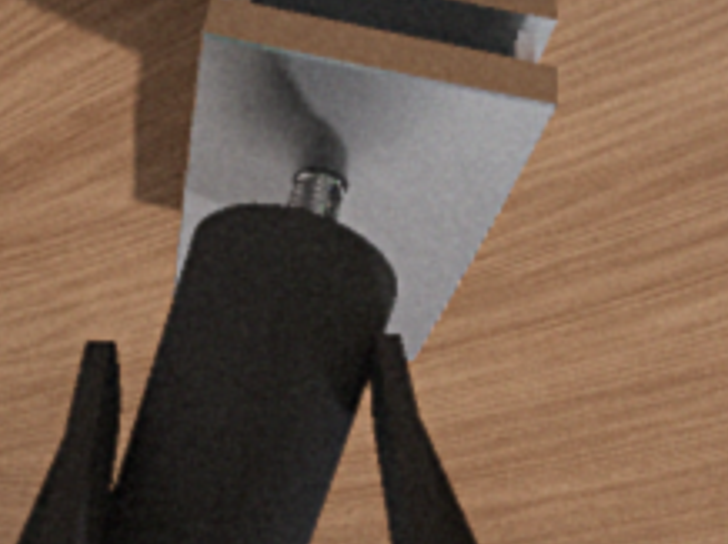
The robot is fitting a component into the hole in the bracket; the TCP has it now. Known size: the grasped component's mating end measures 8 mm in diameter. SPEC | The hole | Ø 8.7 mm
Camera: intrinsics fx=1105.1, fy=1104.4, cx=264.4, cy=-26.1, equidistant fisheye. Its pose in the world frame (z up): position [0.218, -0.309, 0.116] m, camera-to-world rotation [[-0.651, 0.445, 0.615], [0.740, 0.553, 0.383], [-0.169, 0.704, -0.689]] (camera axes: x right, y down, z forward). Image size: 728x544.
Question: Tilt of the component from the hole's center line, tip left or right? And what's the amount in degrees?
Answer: Right, 6°
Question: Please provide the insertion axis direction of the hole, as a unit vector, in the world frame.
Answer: [0.00, 0.00, -1.00]
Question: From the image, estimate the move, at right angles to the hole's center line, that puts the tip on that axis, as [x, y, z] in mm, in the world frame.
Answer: [0.1, 0.1, 0.0]
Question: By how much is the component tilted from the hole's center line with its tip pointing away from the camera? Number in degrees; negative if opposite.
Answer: 5
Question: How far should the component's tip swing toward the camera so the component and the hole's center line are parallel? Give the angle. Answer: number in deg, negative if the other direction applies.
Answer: 5
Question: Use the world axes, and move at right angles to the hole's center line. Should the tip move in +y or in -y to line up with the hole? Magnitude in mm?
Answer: 0 mm
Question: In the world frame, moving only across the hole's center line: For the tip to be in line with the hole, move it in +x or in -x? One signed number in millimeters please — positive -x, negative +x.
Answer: 0
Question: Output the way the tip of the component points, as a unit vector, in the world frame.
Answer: [-0.01, 0.13, -0.99]
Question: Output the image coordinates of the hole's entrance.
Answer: (320, 183)
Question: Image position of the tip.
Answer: (319, 187)
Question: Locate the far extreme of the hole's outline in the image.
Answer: (317, 198)
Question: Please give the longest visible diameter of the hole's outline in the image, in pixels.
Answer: 57 px
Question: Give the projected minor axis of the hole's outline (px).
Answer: 31 px
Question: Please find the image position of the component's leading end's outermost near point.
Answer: (322, 172)
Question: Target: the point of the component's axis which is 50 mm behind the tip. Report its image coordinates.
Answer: (222, 484)
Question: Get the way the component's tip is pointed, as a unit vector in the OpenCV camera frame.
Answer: [0.27, -0.63, 0.73]
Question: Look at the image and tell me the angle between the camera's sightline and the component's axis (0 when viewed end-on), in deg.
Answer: 52°
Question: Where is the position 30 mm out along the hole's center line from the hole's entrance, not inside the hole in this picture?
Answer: (289, 361)
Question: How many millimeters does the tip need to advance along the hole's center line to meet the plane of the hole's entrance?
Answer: 1 mm
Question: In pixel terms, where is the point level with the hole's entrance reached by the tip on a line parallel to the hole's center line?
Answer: (320, 182)
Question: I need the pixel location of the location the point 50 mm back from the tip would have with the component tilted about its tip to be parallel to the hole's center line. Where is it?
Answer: (263, 503)
